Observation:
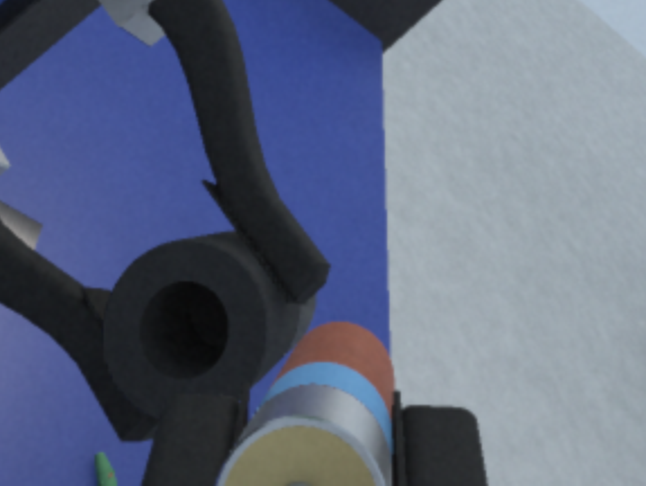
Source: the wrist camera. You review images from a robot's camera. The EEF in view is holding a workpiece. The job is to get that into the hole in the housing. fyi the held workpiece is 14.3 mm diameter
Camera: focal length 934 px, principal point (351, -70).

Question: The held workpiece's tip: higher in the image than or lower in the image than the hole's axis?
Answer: lower
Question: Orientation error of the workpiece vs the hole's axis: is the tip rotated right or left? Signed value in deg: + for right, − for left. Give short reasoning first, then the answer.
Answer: Tip at (340, 379)
30 mm back along its center line: (320, 444)
If it were straight, that would be at (304, 437)
The difference has a component of 16.5 px right
At about 9.92 px/mm, that's 16.5 / 9.92 = 1.7 mm
Its rear end leans asin(1.7 / 30) = 3° that way, so its tip points left
So: -3
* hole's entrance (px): (184, 329)
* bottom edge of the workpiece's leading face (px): (339, 439)
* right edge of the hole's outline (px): (228, 330)
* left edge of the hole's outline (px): (139, 328)
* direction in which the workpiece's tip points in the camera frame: [0.05, 0.25, 0.97]
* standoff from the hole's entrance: 31.6 mm
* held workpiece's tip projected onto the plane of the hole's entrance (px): (363, 342)
